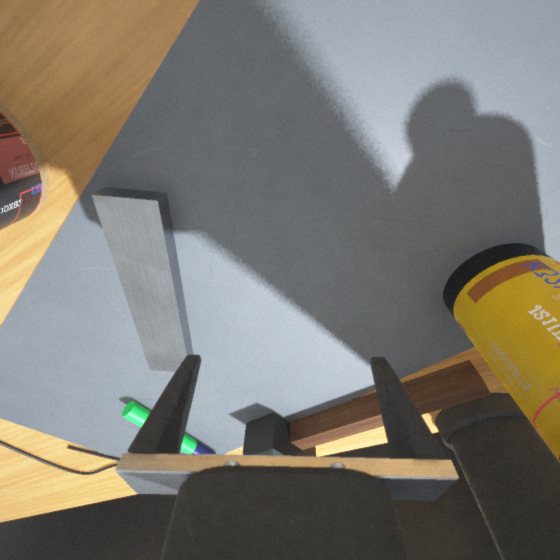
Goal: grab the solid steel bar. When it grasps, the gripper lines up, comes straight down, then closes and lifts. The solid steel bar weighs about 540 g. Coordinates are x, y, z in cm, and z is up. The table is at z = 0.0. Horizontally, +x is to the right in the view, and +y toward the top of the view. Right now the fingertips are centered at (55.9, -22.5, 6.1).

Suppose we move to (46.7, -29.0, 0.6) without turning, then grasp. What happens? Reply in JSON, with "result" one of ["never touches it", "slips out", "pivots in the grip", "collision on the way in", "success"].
{"result": "pivots in the grip"}

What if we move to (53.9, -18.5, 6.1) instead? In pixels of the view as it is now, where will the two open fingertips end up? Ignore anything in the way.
(141, 299) and (343, 301)
